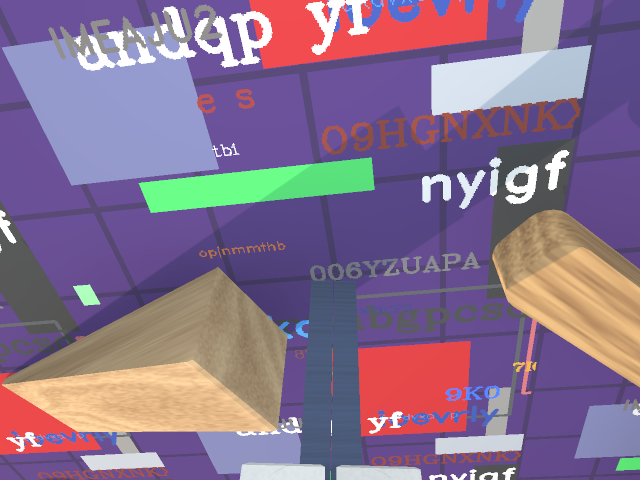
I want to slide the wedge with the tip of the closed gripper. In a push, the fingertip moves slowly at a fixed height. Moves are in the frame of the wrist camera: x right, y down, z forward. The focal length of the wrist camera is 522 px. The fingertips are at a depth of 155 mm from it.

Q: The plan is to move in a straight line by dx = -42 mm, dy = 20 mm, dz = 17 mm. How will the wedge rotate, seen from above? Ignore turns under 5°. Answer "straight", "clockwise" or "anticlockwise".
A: straight
